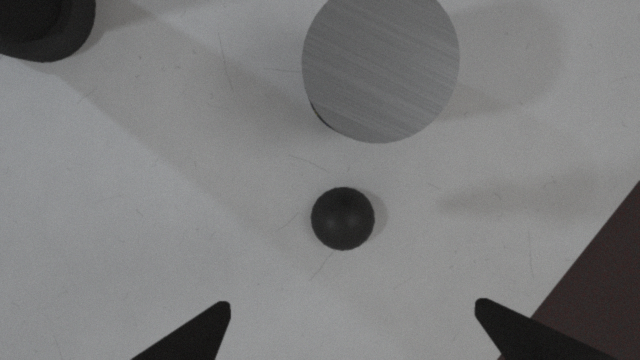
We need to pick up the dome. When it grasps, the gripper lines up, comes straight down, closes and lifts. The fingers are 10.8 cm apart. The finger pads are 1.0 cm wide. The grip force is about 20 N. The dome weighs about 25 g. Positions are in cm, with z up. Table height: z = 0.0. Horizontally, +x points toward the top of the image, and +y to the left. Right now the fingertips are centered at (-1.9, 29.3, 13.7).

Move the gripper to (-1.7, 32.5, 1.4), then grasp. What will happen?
A finger hits the dome on the way in.

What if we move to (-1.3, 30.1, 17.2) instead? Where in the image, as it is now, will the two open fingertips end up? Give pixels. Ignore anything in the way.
(180, 353) and (501, 349)

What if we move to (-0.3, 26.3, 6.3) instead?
(305, 225) and (470, 223)

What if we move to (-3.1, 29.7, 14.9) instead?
(215, 354) and (476, 351)

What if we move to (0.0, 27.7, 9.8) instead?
(277, 239) and (473, 237)
